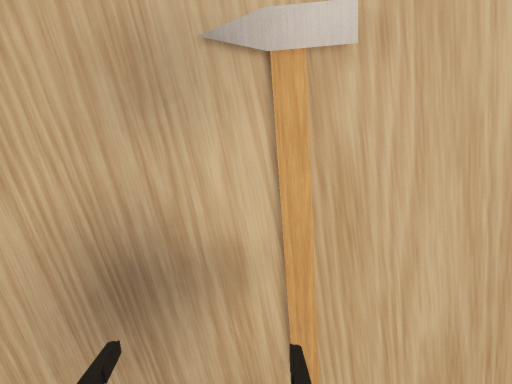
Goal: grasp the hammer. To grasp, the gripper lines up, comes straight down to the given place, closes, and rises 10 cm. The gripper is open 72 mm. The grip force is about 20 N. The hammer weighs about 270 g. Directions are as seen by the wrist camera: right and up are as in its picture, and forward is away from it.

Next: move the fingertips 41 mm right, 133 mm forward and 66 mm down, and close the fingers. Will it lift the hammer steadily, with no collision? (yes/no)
no
